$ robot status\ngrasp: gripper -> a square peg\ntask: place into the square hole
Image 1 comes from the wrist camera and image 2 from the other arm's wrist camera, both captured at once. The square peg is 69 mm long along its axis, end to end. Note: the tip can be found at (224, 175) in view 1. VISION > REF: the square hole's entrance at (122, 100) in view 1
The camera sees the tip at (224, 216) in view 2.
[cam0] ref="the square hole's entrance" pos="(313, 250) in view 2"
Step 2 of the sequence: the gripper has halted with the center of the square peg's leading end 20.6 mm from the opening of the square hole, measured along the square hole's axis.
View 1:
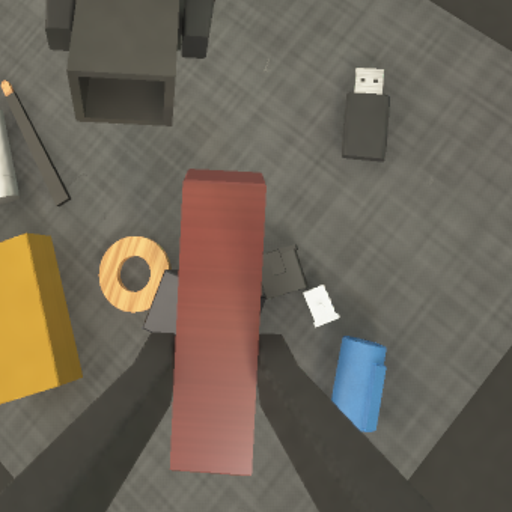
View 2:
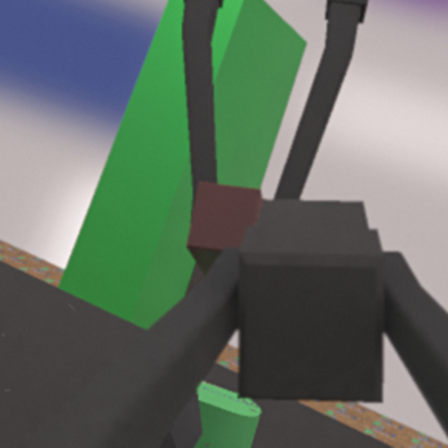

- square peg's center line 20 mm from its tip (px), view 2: (230, 233)
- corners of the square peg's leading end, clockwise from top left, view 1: (189, 168), (260, 172), (264, 183), (185, 179)

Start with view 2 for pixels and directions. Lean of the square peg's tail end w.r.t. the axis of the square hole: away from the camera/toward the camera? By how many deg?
31 degrees away

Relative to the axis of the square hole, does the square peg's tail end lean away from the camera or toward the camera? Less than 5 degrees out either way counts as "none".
away
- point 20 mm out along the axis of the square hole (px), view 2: (313, 225)

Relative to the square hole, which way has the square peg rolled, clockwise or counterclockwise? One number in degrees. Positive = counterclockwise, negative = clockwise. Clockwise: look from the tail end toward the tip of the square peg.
5
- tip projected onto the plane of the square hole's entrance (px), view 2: (213, 241)
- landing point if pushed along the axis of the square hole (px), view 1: (225, 102)

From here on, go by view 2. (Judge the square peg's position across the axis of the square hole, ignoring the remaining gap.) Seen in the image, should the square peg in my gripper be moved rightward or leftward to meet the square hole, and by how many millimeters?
Rightward, 26.2 mm

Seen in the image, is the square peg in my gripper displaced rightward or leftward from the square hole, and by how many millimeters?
Leftward, 26.2 mm
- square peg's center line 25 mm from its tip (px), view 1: (220, 277)
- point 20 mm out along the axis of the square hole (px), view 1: (116, 171)
